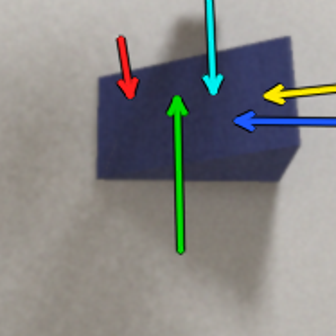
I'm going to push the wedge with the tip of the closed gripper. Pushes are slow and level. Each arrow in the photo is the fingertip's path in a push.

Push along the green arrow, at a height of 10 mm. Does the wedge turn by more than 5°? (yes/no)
yes
